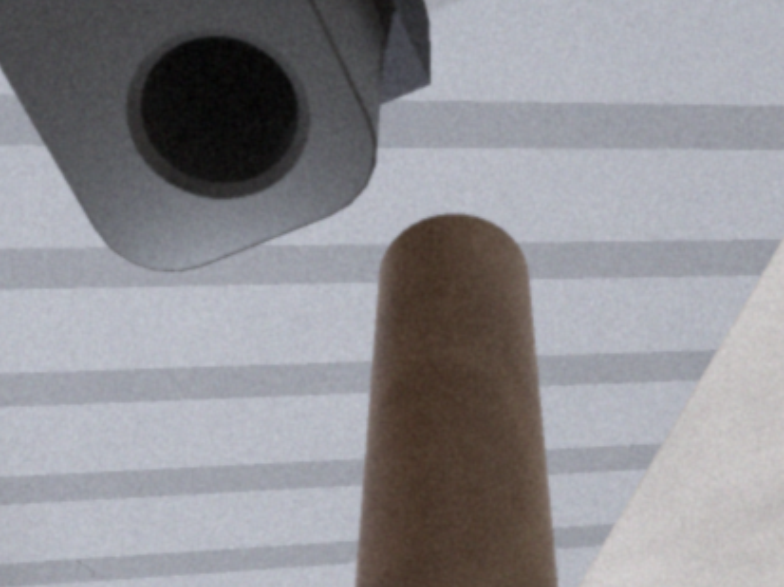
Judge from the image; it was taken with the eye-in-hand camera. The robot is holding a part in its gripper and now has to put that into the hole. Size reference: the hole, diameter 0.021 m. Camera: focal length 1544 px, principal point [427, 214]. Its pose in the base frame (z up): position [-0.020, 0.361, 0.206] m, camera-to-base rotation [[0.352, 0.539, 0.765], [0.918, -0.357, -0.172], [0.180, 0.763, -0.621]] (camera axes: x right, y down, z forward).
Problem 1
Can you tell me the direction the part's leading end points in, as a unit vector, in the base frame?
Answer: [0.43, 0.02, -0.90]
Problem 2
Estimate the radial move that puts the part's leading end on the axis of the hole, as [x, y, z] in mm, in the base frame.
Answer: [-30.3, -19.3, -15.4]
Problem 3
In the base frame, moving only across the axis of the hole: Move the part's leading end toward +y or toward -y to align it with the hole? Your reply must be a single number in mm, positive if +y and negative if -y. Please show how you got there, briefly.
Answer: Move to the right ≈ -34.0 mm, along [0.46, 0.86, 0.23]
Move away from the viewer ≈ -19.3 mm, along [0.76, -0.51, 0.39]
y: -34.0 × 0.86 + -19.3 × -0.51 = -19.4 mm
So: -19.4
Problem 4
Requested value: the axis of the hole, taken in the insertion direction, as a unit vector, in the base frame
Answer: [0.45, 0.00, -0.89]
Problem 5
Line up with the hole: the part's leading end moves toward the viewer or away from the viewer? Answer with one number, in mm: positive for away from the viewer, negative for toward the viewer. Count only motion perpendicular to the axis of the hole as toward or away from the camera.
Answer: -19.3
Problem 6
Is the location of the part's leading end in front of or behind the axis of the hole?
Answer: behind
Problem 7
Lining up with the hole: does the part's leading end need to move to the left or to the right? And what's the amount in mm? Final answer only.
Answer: 34.0 mm left
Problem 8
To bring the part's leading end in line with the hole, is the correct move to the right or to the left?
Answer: left
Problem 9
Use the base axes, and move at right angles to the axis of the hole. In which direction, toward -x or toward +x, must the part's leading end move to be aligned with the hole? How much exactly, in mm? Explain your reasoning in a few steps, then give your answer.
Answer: Move to the right ≈ -34.0 mm, along [0.46, 0.86, 0.23]
Move away from the viewer ≈ -19.3 mm, along [0.76, -0.51, 0.39]
x: -34.0 × 0.46 + -19.3 × 0.76 = -30.3 mm
So: 30.3 mm -x
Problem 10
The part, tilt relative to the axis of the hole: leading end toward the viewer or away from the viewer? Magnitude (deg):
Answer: 2° toward
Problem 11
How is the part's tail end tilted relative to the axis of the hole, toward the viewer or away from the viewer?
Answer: away
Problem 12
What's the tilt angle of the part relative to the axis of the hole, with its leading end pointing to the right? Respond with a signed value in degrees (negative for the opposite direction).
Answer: 0
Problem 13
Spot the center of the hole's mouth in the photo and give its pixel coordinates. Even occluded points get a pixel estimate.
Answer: [218, 116]
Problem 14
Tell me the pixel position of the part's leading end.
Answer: [453, 280]
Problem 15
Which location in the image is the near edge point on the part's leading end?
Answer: [464, 214]
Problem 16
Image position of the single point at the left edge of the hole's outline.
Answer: [138, 106]
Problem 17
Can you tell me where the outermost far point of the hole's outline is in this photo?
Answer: [212, 187]
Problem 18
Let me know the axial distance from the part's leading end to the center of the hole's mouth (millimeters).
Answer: 1.7
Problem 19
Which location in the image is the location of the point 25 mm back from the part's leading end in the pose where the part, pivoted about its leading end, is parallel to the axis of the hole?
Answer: [457, 376]
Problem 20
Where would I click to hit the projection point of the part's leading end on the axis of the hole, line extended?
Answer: [216, 120]
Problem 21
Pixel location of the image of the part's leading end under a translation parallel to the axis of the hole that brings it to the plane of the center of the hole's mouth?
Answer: [453, 274]
